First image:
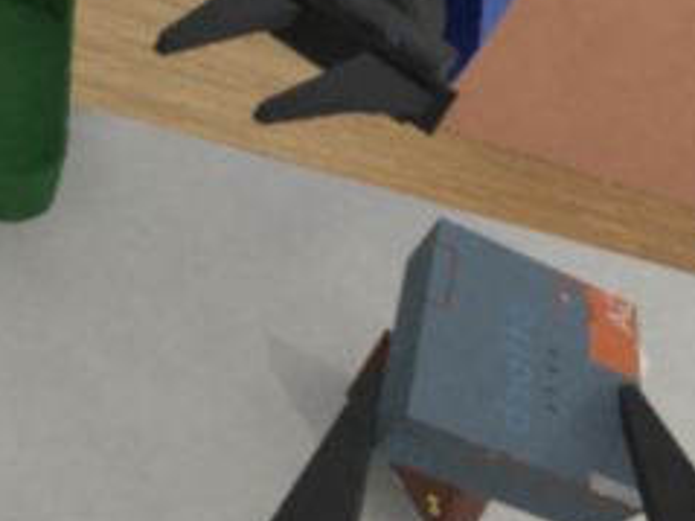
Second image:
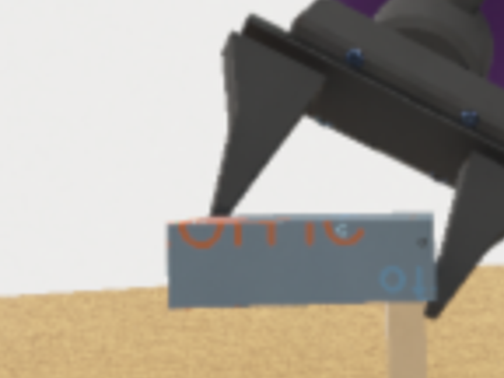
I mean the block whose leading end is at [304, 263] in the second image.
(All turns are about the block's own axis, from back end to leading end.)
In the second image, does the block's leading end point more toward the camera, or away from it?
toward

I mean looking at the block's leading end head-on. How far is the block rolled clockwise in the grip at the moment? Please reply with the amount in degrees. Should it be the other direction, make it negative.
-27

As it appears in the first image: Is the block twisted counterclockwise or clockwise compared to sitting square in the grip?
clockwise

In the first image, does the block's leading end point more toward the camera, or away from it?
away
